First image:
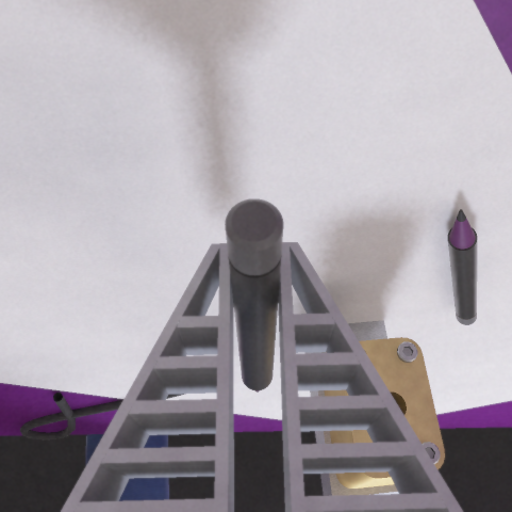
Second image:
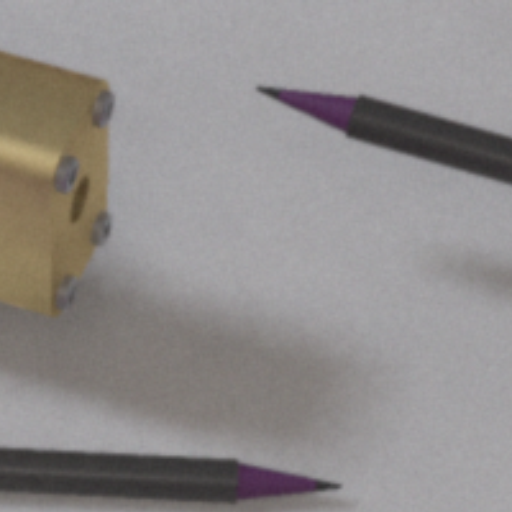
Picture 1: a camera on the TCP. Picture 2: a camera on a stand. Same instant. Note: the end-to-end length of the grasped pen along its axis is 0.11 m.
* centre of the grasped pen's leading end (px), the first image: (257, 390)
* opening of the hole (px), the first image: (392, 406)
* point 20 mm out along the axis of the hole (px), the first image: (405, 394)
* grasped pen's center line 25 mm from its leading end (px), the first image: (257, 369)
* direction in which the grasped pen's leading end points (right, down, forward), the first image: [0.00, 0.51, 0.86]
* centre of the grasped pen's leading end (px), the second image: (256, 88)
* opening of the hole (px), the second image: (79, 199)
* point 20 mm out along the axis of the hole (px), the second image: (180, 228)
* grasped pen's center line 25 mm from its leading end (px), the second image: (379, 123)
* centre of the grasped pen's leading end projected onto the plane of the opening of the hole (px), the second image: (164, 62)
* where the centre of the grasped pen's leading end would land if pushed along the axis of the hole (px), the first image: (257, 402)

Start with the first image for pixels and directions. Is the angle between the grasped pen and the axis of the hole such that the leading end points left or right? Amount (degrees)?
1° right

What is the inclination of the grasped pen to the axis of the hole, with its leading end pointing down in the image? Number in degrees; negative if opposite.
+1

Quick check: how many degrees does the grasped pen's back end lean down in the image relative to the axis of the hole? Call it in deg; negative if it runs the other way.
-1

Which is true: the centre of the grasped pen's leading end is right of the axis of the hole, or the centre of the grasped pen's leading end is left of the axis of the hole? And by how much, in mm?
44.6 mm left

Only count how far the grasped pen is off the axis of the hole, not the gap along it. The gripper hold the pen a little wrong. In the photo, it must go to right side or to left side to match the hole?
Right side

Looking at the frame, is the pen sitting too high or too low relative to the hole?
Too high

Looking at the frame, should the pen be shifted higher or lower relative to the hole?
Lower

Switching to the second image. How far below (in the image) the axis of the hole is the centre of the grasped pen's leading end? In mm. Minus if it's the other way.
-29.0
